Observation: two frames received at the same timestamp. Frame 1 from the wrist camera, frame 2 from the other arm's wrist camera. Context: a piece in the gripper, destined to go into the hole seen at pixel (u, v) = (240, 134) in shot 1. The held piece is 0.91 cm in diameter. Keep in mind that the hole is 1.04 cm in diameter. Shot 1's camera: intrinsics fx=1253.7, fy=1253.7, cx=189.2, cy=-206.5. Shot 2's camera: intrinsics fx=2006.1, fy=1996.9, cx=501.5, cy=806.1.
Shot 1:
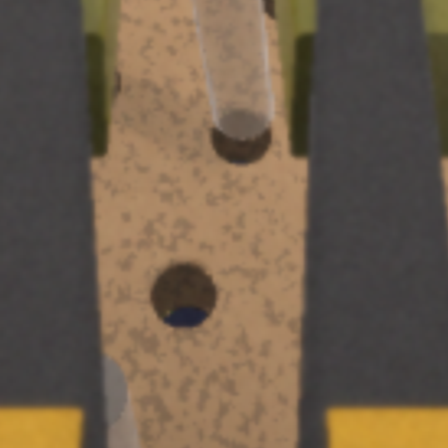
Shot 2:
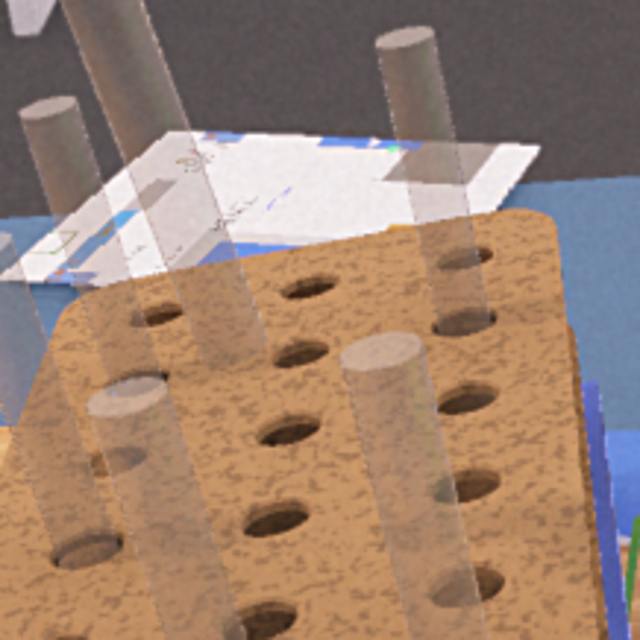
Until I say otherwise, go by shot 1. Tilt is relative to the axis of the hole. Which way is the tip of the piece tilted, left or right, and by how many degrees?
Right, 4.6 degrees
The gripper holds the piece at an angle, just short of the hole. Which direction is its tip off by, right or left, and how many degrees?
Right, 4.6 degrees
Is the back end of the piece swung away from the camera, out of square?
Yes
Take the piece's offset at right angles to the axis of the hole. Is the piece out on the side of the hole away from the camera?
No
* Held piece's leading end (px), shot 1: [243, 114]
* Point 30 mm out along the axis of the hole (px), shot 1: [242, 48]
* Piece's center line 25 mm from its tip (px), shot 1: [229, 21]
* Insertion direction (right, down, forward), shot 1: [0.02, 0.64, 0.77]
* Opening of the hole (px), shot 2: [274, 516]
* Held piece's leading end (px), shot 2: [236, 352]
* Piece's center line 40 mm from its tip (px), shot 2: [120, 51]
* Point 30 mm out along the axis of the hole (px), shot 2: [218, 325]
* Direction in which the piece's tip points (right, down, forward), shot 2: [0.27, 0.77, 0.57]
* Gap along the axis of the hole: 30.1 mm
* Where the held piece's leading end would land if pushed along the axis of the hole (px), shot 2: [293, 547]
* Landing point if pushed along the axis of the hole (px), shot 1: [241, 195]
